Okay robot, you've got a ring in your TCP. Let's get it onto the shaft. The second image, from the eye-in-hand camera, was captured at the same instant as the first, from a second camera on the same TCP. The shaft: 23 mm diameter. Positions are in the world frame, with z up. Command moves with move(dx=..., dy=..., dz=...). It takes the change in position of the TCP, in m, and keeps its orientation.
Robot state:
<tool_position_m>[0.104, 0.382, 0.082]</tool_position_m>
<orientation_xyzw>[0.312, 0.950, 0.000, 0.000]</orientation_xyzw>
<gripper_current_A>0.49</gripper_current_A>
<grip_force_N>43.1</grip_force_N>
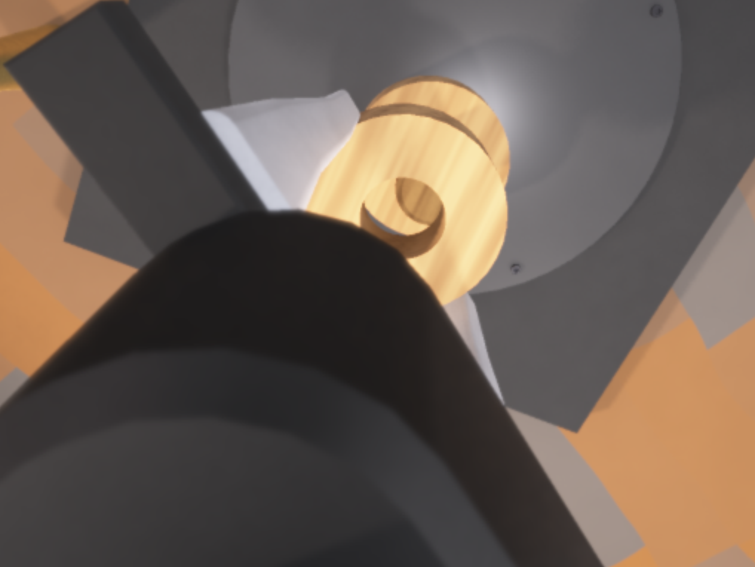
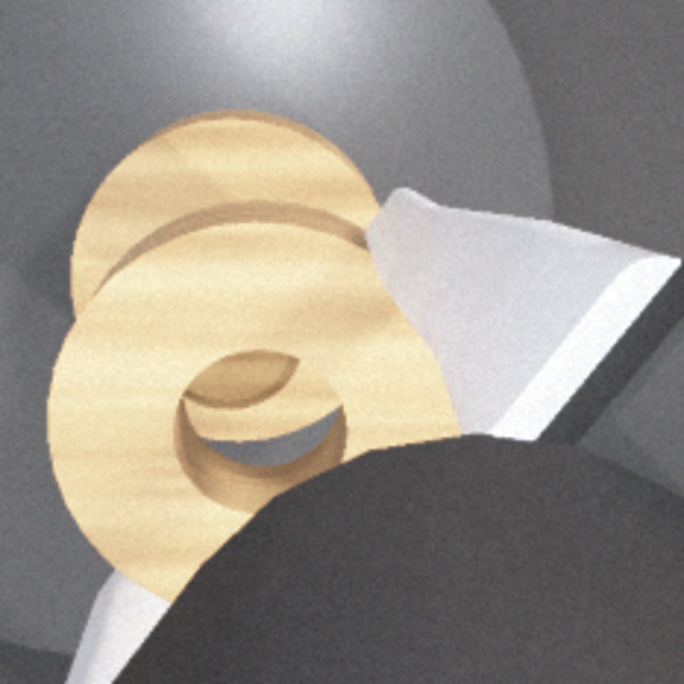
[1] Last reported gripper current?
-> 0.49 A
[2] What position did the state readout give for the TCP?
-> [0.104, 0.382, 0.082]
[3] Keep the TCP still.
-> move(dx=0.000, dy=0.000, dz=0.000)
